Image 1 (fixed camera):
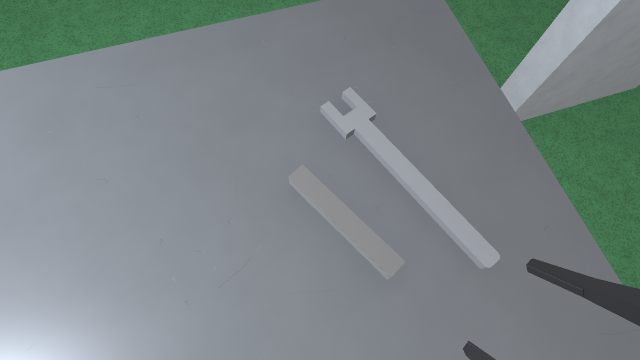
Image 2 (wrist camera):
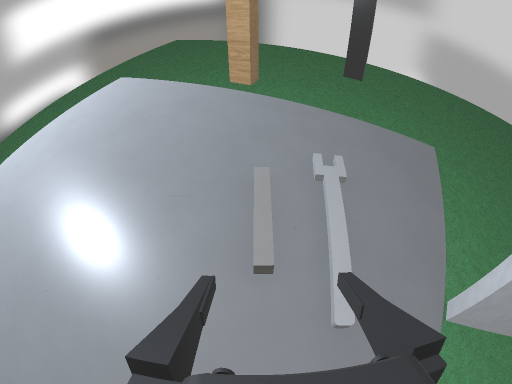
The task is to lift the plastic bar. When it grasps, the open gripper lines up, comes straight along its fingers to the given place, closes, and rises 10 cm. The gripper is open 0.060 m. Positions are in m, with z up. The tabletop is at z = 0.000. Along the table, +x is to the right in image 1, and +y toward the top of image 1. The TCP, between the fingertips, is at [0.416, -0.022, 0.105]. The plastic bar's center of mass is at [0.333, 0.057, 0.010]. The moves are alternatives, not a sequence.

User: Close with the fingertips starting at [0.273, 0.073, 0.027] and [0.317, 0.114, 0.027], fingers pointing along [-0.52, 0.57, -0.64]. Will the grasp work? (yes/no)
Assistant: no

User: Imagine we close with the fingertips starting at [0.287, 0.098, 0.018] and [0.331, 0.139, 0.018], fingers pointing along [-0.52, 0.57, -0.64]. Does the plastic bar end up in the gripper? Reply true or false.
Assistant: false

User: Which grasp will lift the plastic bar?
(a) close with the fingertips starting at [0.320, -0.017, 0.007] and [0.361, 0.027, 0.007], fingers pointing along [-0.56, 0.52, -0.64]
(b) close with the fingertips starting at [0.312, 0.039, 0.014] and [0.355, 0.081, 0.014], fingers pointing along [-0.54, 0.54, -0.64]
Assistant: (b)
